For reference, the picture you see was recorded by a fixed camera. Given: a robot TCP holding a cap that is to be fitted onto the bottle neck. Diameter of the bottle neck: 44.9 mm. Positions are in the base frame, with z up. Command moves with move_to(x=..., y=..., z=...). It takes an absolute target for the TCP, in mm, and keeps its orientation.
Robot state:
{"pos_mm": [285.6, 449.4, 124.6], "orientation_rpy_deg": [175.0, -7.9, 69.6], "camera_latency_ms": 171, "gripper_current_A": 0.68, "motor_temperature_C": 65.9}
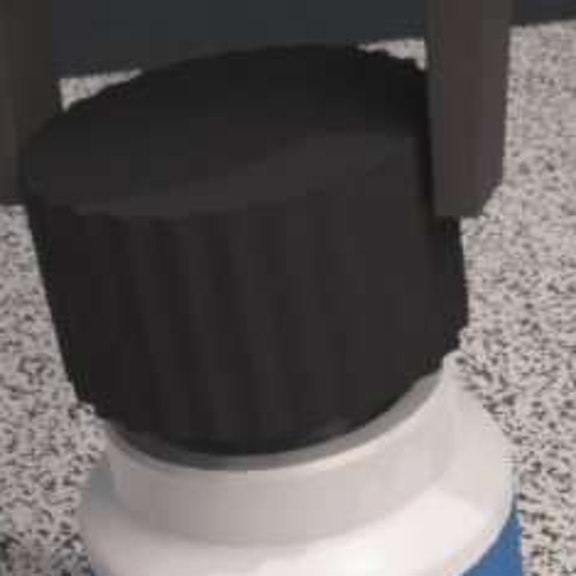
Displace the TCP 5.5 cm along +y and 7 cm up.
move_to(x=285.6, y=504.4, z=194.6)
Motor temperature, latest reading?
65.9 C
